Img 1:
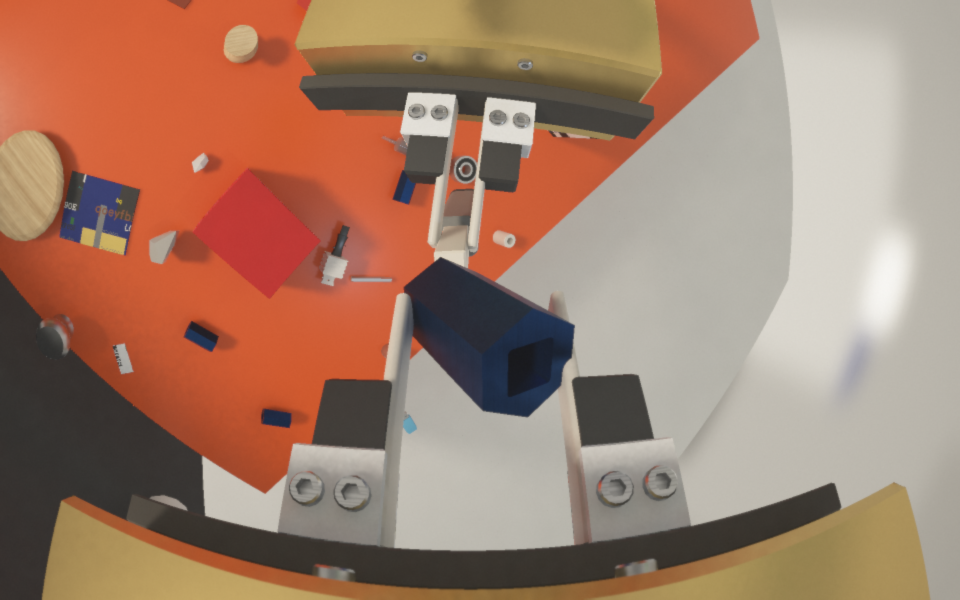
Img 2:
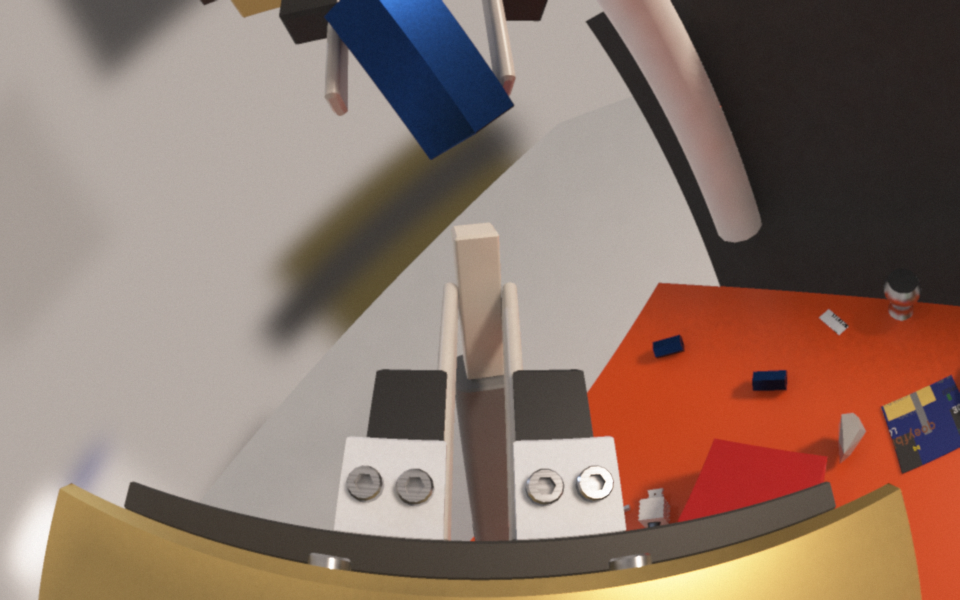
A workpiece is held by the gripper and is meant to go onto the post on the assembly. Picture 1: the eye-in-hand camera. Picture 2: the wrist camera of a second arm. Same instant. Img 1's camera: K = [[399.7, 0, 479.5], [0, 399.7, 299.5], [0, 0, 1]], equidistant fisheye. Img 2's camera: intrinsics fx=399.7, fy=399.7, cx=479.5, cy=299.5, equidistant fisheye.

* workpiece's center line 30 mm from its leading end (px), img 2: (389, 19)
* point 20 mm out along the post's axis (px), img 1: (445, 291)
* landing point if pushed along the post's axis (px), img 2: (476, 226)
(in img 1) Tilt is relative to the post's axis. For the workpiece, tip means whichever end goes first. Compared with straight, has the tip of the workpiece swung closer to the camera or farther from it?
farther
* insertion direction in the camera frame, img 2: [0.06, 0.89, 0.44]
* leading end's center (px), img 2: (470, 131)
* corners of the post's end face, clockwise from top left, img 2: (453, 226), (489, 222), (495, 232), (457, 236)
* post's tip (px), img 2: (473, 229)
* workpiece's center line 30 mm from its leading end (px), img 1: (508, 350)
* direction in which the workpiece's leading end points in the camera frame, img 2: [0.54, 0.72, 0.43]
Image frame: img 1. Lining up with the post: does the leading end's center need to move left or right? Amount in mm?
right, 0.3 mm
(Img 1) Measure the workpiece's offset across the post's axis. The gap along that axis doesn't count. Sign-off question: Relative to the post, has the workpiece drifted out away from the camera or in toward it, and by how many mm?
Out away from the camera, 2.2 mm
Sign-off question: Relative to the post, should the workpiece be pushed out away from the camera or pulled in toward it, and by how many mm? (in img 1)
In toward the camera, 2.2 mm
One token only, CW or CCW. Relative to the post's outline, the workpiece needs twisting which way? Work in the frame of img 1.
CCW
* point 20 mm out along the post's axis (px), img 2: (467, 137)
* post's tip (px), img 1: (450, 266)
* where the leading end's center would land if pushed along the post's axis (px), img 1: (448, 273)
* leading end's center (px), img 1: (442, 300)
